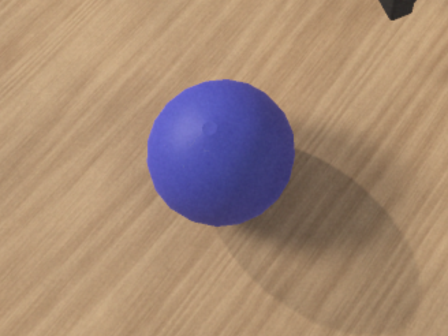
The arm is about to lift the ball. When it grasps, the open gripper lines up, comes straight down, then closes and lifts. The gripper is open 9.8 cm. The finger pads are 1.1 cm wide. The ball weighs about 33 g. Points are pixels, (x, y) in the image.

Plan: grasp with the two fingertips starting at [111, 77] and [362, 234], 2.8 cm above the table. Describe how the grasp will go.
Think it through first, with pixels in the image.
Way in: clear.
The fingers overlap it by 1.9 cm from their tips.
Width at the pads: 4.5 cm
Once gripped, the pads press on it about 10° from head-on.
Weight: about 33 g
Center of mass: [222, 151], 0.1 cm horizontally from the middle of where it's gripped
The pads can hold that.
Answer: It's held firmly, and lifts cleanly.
